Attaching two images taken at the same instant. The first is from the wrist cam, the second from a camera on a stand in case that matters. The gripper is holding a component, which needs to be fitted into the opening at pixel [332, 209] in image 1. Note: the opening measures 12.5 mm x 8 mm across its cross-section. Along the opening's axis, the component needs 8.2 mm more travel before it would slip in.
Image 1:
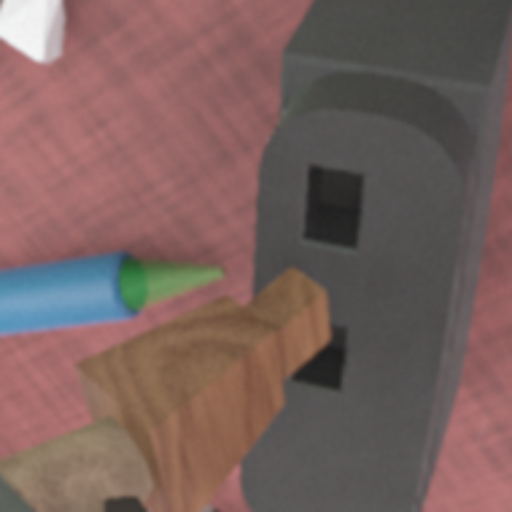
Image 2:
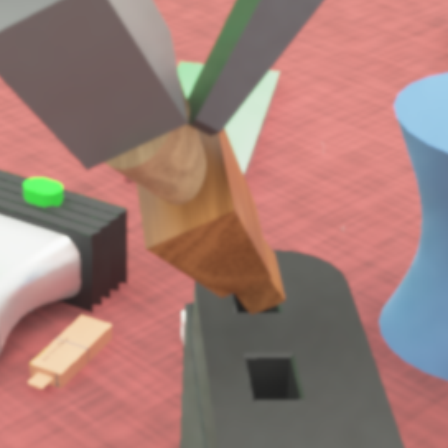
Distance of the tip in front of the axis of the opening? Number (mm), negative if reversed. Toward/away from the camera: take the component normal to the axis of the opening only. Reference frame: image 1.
-10.0
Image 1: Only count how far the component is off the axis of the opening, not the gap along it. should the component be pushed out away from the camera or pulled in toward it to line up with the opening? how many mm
pulled in toward the camera, 10.0 mm
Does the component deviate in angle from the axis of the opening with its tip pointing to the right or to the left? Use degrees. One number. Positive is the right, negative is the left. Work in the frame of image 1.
+23.1
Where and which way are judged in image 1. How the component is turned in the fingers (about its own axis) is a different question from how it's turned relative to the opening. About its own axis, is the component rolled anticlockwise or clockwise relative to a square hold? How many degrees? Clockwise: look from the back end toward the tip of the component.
Anticlockwise, 24.9°
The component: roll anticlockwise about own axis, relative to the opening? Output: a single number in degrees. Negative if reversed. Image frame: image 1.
-0.7
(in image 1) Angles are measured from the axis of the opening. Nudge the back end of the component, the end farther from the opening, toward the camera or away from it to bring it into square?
Toward the camera
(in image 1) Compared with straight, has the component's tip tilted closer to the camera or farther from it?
Closer to the camera.
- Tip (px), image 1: (312, 302)
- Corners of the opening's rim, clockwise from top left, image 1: (307, 166), (363, 177), (356, 252), (302, 241)
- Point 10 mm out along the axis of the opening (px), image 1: (314, 248)
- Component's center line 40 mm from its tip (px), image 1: (94, 482)
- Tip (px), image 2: (264, 285)
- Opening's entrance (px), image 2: (254, 293)
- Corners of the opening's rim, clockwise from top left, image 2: (230, 276), (271, 275), (280, 310), (237, 311)
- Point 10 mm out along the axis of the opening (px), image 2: (258, 247)
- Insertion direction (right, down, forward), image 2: [-0.02, 0.82, 0.57]
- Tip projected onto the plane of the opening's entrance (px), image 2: (261, 323)
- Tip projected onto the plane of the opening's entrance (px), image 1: (326, 270)
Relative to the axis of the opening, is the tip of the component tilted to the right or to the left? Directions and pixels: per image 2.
Right
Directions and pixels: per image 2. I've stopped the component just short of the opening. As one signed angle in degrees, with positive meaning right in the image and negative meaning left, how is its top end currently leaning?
-25.9°
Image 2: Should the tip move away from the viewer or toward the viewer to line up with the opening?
Away
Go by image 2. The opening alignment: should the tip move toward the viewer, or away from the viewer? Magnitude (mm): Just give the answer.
Away, 10.2 mm
